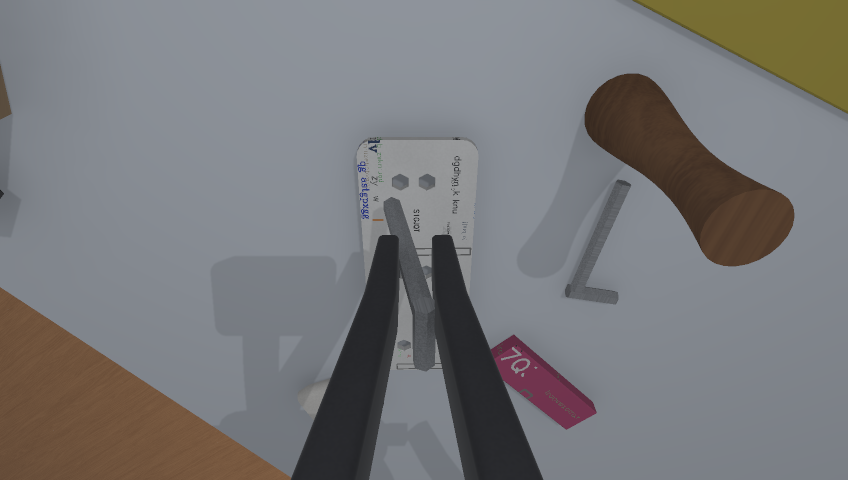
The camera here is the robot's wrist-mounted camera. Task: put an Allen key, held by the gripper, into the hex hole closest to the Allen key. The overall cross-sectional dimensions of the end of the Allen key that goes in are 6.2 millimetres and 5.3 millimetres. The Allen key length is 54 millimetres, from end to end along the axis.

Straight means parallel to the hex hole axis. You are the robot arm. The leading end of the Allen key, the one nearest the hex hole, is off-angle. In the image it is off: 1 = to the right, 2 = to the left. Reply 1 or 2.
2
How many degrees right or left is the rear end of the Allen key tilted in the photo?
11° right.
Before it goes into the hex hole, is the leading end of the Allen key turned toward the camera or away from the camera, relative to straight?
toward
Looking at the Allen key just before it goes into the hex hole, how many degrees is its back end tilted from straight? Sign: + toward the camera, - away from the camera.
-3°
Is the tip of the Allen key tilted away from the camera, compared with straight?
No
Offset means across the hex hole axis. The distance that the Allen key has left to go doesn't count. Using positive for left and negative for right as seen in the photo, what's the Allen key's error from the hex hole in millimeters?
+2.5 mm
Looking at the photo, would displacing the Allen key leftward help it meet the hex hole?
No
